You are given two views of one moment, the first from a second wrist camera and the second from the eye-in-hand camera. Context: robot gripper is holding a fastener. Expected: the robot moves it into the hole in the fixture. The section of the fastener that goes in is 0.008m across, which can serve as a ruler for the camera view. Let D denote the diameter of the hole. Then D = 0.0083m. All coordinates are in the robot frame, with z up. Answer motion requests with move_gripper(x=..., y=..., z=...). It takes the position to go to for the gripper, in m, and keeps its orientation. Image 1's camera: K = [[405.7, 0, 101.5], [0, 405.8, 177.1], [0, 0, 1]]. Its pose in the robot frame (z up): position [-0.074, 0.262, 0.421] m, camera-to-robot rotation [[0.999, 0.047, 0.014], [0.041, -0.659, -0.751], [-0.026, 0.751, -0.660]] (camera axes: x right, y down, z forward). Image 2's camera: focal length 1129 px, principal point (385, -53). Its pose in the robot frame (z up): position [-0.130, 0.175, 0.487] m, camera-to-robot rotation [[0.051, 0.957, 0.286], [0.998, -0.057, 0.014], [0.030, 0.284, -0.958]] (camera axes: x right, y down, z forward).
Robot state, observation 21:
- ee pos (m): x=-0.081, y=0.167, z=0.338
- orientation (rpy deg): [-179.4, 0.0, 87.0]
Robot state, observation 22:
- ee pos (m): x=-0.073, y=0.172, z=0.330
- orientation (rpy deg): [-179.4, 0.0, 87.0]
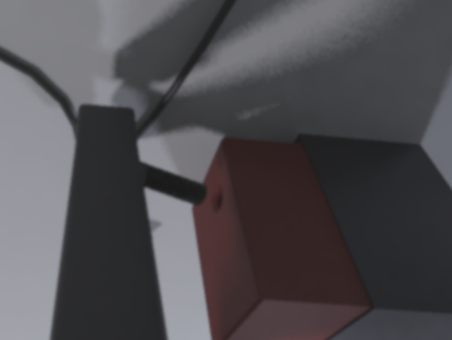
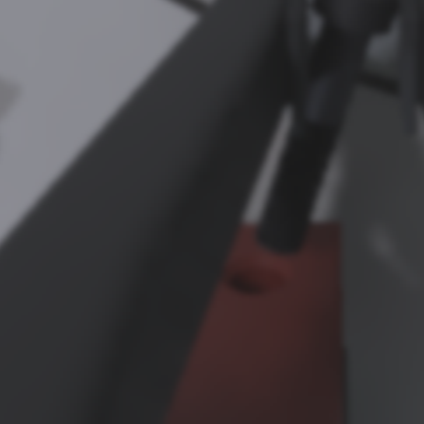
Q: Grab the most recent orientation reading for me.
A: [-179.4, 0.0, 87.0]
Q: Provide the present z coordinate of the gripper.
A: 0.330 m
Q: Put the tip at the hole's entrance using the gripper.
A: move_gripper(x=-0.066, y=0.168, z=0.327)
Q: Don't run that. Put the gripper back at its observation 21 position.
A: move_gripper(x=-0.081, y=0.167, z=0.338)
